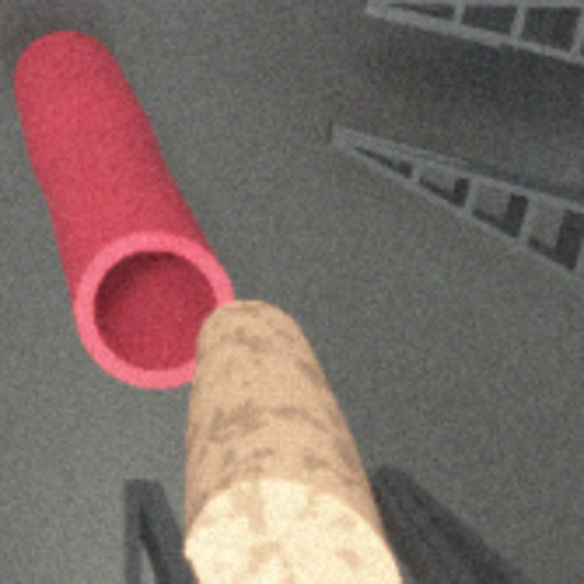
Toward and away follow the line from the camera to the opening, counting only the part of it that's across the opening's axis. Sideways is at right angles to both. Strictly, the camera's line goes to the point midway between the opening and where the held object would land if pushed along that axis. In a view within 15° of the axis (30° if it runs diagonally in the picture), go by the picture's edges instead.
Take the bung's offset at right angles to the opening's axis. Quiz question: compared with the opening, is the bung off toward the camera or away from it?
Toward it
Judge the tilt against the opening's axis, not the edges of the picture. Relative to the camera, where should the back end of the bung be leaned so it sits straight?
Away from the camera
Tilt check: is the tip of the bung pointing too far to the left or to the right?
right
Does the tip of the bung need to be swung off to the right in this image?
No.
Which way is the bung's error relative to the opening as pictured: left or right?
Right
